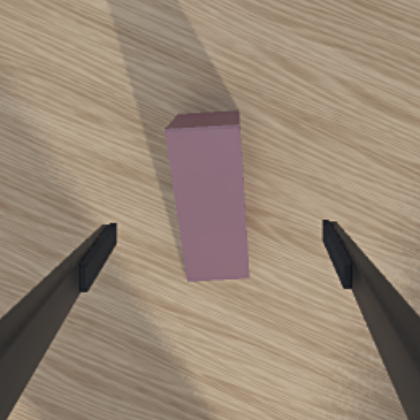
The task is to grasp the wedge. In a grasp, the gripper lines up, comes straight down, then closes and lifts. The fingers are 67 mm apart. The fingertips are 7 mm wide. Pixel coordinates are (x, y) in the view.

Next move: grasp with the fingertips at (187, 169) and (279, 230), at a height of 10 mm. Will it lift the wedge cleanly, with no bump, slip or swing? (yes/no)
no
